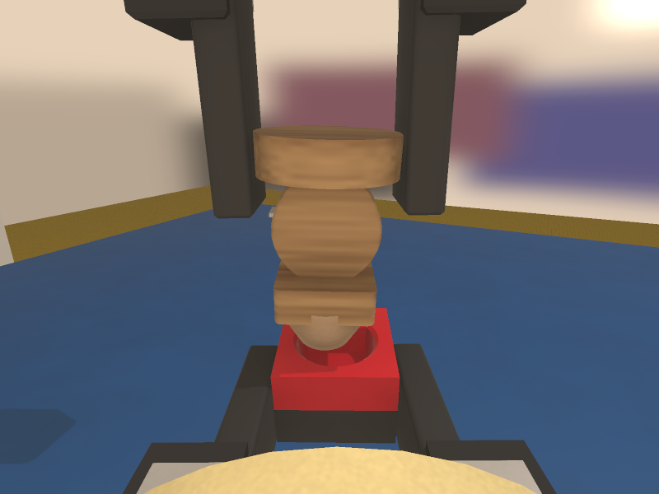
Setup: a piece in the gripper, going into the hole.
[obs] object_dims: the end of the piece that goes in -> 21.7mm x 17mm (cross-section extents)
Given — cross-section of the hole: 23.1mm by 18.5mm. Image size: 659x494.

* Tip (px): [324, 334]

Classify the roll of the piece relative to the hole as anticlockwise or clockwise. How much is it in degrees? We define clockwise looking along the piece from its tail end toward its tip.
Anticlockwise, 1 deg

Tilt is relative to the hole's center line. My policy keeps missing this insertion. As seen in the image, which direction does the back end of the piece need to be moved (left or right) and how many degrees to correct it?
Left, 2 degrees

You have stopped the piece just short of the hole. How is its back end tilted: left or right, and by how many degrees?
Right, 2°

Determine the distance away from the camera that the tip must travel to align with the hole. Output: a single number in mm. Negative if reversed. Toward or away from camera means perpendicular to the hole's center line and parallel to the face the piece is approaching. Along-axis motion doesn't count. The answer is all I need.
0
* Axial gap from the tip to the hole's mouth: 1 mm

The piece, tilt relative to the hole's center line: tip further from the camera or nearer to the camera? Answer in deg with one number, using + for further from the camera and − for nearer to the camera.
0
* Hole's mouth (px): [335, 338]
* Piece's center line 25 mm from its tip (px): [326, 257]
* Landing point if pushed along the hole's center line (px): [324, 337]
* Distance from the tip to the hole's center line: 3 mm
